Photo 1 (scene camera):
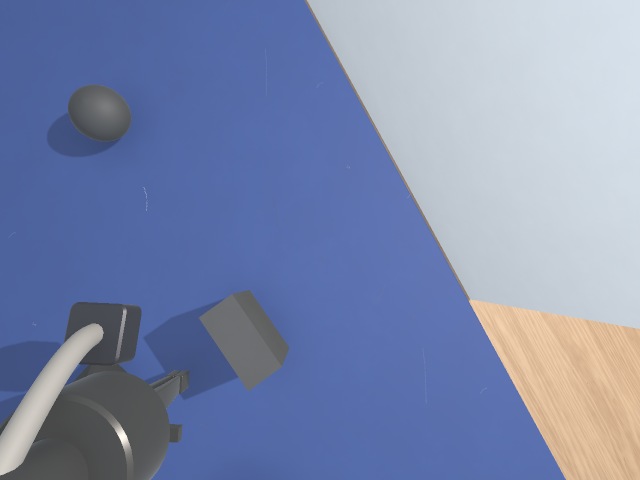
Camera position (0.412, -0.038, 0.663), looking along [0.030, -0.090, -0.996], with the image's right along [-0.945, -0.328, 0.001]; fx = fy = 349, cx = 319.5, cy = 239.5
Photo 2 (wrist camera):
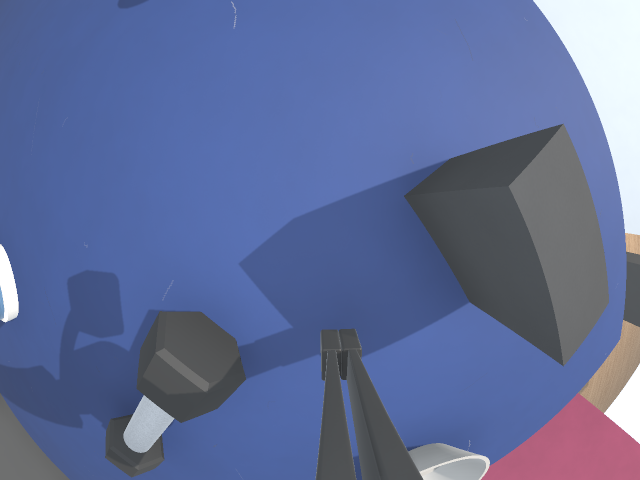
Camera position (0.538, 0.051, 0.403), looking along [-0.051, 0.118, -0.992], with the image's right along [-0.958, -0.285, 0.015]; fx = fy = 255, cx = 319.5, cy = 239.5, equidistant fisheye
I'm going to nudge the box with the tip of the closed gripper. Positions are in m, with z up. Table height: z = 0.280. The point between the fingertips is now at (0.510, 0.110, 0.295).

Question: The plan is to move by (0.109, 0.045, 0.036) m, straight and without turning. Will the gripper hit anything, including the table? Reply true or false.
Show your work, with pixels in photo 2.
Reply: Path of the gripper's tip: (338, 343) to (100, 375)
Height above the table: 0.015 m to 0.051 m
After 0.042 m, a finger hits the dumbbell at (236, 375).
Answer: true

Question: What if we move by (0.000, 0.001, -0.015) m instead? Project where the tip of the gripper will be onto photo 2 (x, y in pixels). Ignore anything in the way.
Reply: (335, 331)

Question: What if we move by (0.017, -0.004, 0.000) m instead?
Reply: (306, 328)
